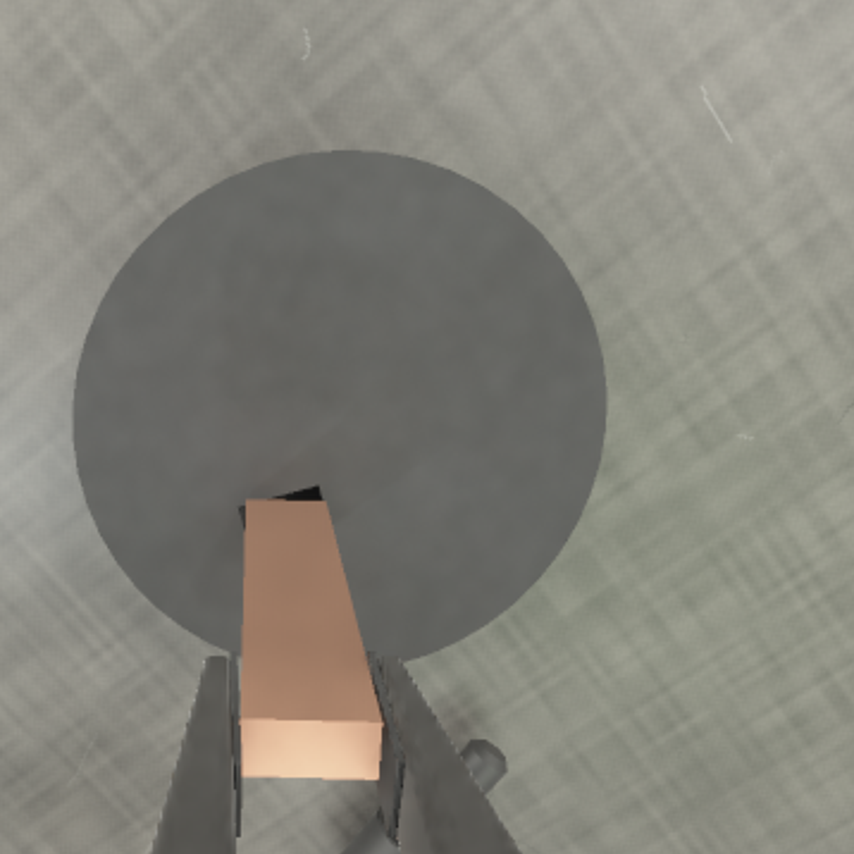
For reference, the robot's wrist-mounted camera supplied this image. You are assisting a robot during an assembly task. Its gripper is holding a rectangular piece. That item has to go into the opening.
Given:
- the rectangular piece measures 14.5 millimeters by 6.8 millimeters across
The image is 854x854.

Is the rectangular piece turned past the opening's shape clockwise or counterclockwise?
clockwise
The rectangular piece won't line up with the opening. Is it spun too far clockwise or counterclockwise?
It's spun 17° too far clockwise.
